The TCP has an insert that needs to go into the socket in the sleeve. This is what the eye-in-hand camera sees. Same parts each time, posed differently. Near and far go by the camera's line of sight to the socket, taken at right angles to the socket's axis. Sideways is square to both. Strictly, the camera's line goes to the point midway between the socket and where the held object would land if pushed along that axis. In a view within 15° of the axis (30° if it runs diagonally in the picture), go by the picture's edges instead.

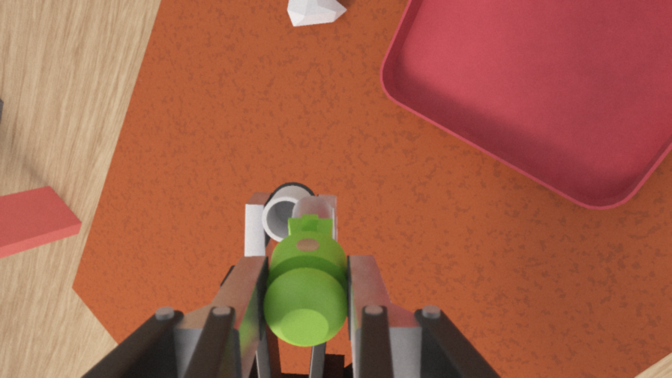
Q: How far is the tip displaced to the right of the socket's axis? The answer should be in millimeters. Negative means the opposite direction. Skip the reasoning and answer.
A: 10

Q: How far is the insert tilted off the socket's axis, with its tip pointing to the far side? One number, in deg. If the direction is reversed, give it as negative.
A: -12

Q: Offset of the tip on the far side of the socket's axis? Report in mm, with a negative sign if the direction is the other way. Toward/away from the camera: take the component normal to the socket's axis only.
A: -9
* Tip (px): (312, 212)

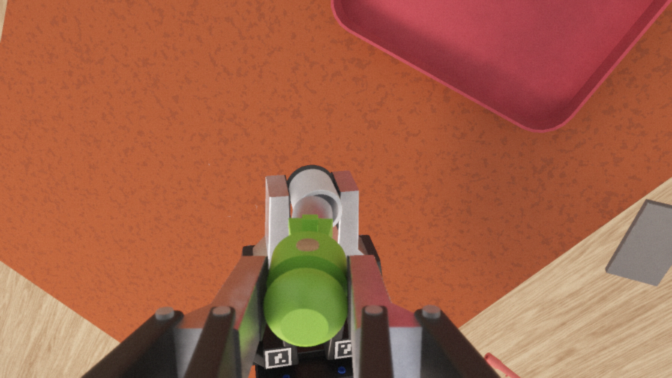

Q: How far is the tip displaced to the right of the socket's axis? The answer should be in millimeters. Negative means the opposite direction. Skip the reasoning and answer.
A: -3

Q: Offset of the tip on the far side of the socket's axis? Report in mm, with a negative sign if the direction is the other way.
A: -2
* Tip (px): (312, 212)

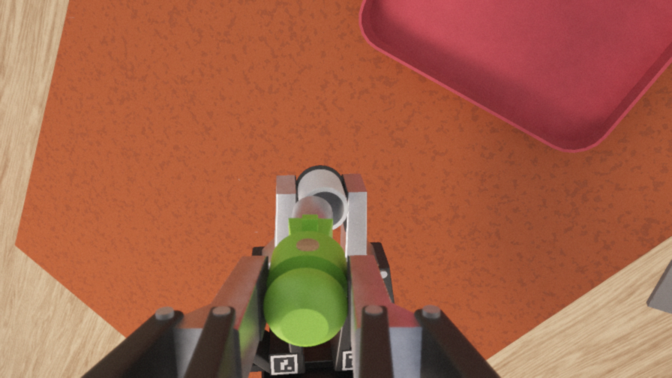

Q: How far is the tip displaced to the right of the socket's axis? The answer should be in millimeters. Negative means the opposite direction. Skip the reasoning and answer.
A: -5

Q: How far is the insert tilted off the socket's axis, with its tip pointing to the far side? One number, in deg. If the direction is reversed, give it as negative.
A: -3
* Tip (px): (312, 212)

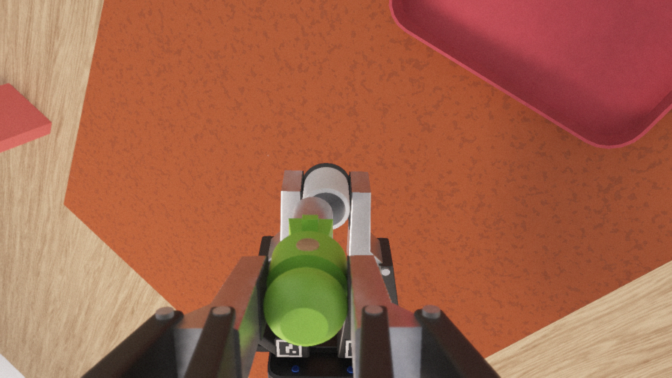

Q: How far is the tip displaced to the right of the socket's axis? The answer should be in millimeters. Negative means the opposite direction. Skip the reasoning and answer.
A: -6

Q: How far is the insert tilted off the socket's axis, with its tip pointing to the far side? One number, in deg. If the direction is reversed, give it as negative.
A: 1

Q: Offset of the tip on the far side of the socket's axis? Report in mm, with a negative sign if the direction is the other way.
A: -1
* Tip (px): (312, 213)

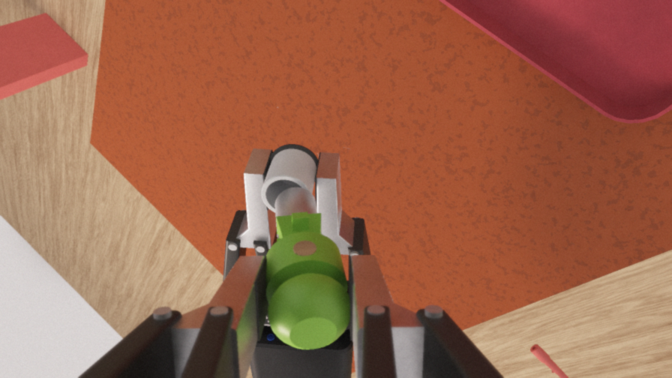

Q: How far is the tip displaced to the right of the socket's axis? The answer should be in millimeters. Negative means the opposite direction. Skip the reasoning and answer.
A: 5

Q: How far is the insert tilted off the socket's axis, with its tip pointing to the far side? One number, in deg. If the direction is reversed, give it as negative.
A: 5

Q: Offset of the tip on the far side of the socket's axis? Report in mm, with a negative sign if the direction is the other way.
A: 0
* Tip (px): (295, 203)

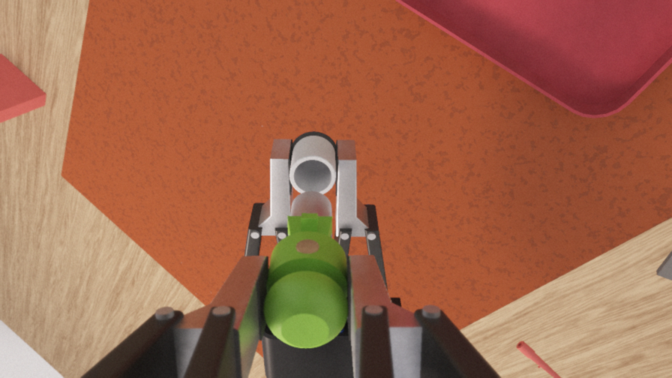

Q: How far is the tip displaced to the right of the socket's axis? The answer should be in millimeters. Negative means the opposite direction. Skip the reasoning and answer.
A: 0

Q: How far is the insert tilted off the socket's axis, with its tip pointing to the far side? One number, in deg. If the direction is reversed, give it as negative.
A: 0

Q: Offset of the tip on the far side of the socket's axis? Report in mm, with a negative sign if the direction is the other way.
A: 4
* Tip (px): (311, 207)

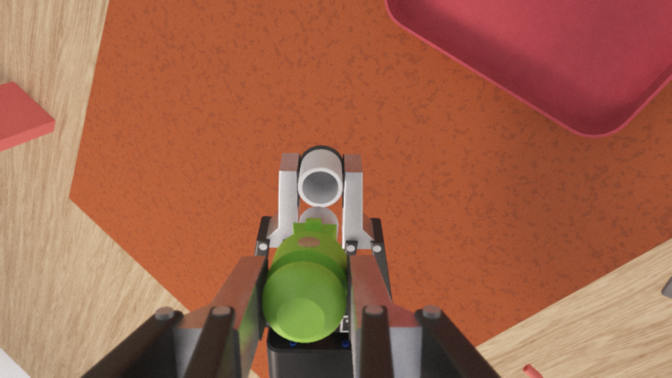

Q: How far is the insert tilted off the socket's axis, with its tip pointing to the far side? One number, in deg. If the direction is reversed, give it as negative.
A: 7

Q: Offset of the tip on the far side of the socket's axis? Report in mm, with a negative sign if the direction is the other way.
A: 6
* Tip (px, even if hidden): (318, 223)

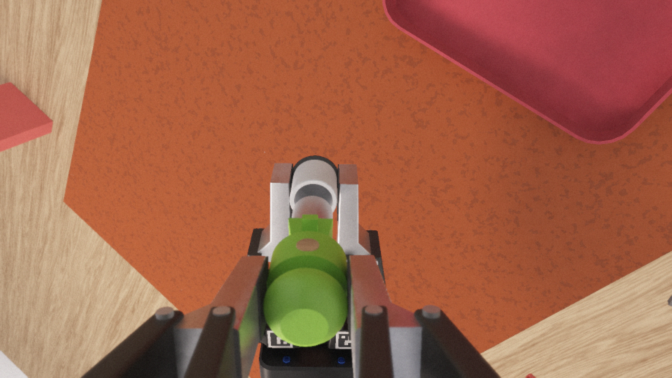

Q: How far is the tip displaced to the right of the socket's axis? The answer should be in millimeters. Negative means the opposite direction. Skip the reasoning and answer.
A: 0

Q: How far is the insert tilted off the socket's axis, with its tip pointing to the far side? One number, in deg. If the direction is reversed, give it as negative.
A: 0

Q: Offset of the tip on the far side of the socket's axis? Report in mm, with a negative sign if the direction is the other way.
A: 0
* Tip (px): (312, 212)
